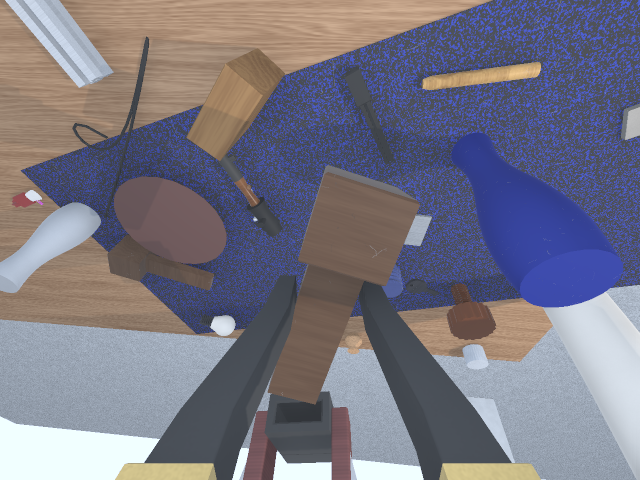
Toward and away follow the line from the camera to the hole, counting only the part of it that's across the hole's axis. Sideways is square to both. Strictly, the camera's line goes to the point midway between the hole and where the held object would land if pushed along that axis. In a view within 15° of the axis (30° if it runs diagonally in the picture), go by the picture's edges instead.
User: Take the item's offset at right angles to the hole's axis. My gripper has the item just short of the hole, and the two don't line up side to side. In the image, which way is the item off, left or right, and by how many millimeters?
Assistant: Right, 1.1 mm

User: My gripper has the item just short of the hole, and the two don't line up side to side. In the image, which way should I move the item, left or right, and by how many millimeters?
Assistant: Left, 1.1 mm

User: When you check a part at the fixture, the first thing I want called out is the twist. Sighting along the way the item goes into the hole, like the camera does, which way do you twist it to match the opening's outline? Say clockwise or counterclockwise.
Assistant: counterclockwise

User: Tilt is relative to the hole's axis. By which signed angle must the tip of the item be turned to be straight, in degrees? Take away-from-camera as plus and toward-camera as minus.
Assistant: +5.9°

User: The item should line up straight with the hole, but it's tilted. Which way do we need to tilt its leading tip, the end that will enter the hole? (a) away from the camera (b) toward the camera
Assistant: a

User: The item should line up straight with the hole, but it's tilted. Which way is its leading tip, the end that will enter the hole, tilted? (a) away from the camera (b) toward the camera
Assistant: b

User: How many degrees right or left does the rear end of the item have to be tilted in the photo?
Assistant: 31.1° left.

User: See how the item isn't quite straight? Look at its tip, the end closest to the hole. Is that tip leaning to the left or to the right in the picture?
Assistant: Left

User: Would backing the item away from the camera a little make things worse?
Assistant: Yes
